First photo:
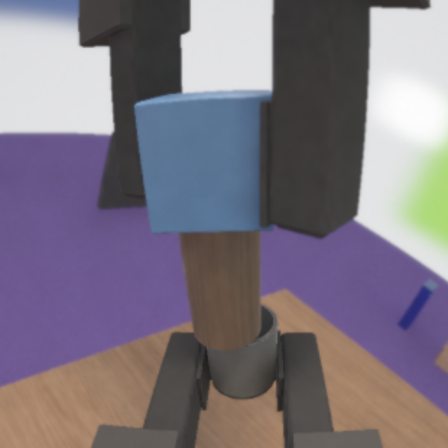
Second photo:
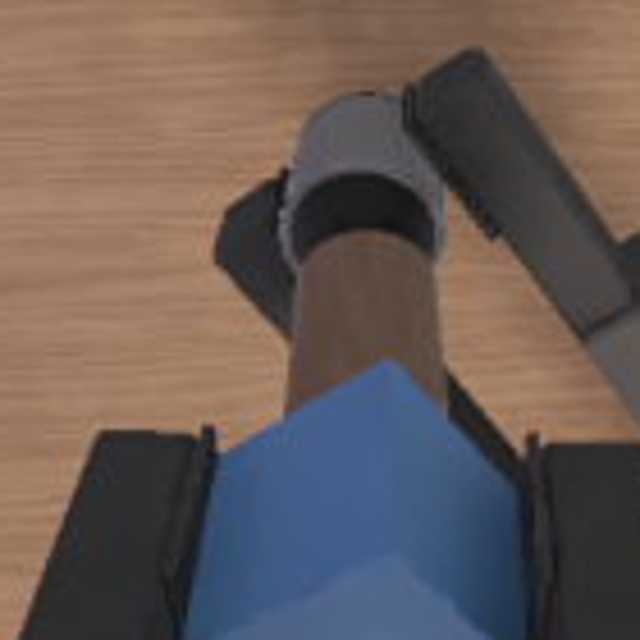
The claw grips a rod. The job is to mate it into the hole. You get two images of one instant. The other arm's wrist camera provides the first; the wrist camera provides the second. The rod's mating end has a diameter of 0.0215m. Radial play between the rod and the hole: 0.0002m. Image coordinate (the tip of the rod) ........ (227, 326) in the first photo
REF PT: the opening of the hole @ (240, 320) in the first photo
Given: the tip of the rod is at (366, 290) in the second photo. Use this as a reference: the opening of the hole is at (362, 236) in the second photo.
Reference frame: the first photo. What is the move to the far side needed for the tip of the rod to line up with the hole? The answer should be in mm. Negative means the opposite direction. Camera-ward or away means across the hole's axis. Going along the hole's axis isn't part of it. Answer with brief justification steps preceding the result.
The first photo: tip at (227, 326), hole at (240, 320)
The second photo: tip at (366, 290), hole at (362, 236)
Let g be the gap along the axis, d the offset away from the first photo's camera, and s the offset to the right in the first photo
s ≈ -4.6 mm
In the first photo it looks -1.6 mm out along the axis: 0.79 g + 0.61 d + 0.02 s = -1.6
In the second photo it looks 8.1 mm out along the axis: 0.5 g - 0.6 d - 0.62 s = 8.1
Solving: g = 2.9 mm, d = -6.3 mm
=> 6.3

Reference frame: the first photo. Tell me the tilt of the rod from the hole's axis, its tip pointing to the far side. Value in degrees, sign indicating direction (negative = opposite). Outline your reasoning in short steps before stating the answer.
If it were straight, the rod would be seen about 51° from end-on
It's seen about 49° from end-on
Its rear end leans 51 - 49 = 2° to the near side, so its tip points to the far side
=> 2

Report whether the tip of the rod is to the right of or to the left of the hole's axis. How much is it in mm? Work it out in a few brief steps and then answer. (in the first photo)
Tip at (227, 326), hole at (240, 320)
Gap along the axis ≈ 2.9 mm
Pushed straight in, it lands at (227, 333)
Its miss has a component of 14.0 px left
Scale that way ≈ 3.05 px/mm
Offset = 14.0 / 3.05 = 4.6 mm
=> Left, 4.6 mm
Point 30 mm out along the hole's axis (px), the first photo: (237, 238)
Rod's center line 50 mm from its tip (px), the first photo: (215, 167)
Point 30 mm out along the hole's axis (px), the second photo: (353, 355)
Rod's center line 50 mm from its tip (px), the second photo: (365, 540)
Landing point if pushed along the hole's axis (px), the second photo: (367, 280)

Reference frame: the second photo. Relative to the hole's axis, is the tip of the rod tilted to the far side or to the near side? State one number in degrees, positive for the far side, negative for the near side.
-2
